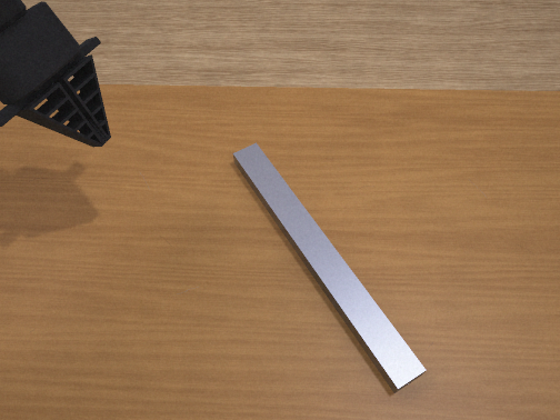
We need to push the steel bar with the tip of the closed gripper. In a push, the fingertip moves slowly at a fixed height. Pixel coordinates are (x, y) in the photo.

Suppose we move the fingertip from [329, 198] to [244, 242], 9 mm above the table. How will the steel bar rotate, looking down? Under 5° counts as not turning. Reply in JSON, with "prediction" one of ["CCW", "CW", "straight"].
{"prediction": "CCW"}
